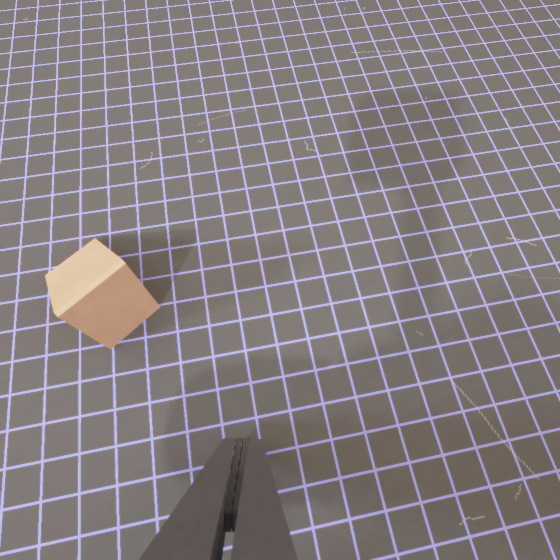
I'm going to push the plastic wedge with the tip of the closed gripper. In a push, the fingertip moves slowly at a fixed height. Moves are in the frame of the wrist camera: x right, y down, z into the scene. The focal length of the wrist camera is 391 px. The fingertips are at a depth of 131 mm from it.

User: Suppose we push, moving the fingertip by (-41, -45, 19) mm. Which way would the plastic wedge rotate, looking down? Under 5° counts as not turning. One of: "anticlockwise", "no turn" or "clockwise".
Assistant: anticlockwise
